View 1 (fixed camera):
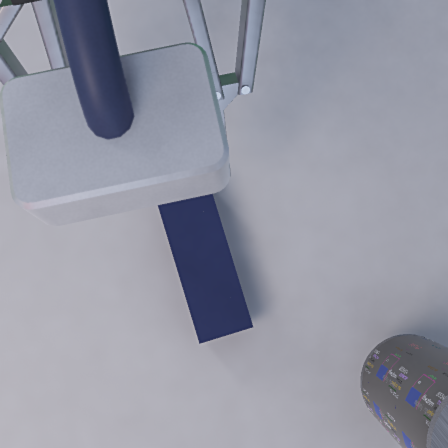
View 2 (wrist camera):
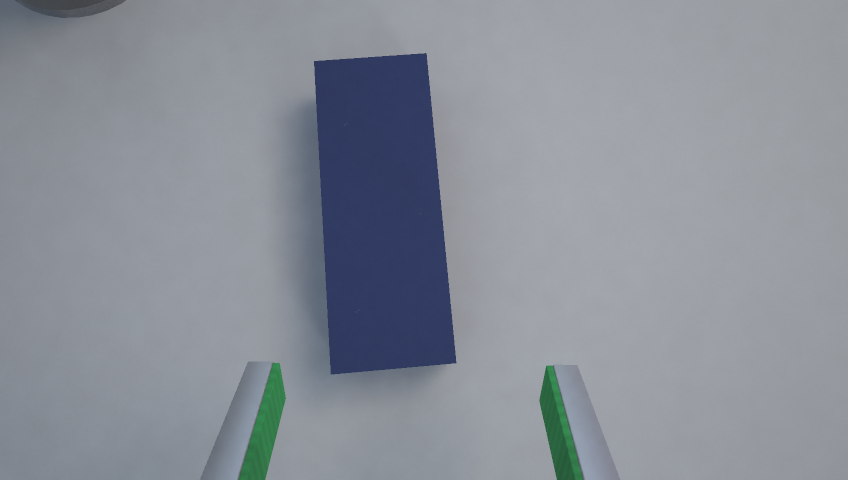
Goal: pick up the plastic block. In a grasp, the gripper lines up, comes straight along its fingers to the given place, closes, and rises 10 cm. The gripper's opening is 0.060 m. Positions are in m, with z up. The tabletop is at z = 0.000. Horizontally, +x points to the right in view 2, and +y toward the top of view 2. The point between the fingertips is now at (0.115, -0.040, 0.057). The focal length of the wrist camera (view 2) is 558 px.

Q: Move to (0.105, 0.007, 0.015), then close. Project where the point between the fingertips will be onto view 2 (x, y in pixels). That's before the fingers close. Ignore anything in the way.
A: (381, 225)

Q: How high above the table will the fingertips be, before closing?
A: 0.015 m

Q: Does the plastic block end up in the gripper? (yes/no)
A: yes
